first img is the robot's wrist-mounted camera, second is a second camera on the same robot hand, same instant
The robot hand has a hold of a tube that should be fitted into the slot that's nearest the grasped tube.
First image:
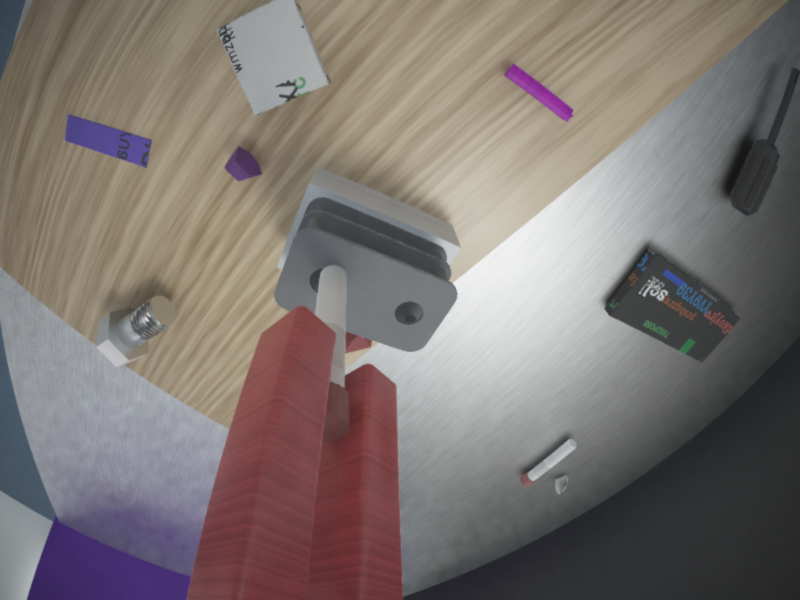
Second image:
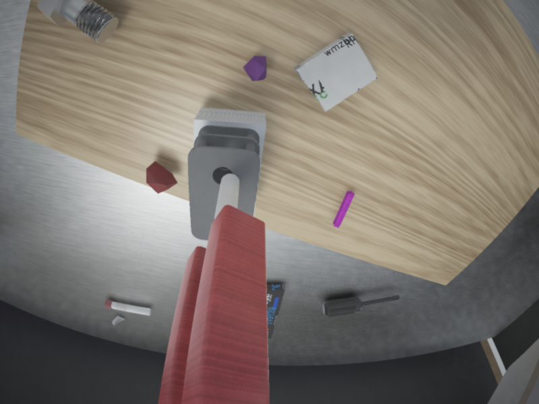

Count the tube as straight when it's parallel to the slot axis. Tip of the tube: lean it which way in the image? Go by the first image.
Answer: Right
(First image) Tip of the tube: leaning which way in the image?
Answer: Left
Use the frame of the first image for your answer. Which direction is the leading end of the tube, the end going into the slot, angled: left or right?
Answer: left
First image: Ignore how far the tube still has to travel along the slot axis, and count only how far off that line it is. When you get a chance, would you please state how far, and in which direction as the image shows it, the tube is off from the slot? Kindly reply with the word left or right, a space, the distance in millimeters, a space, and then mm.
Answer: right 2.9 mm
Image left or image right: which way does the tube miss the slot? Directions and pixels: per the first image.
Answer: Image right
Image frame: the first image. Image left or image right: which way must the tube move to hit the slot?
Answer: Image left
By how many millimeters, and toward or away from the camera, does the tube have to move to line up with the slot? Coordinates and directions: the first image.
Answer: 3.7 mm away from the camera.
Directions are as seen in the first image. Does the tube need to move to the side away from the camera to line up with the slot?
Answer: Yes
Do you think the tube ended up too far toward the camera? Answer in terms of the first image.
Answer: Yes
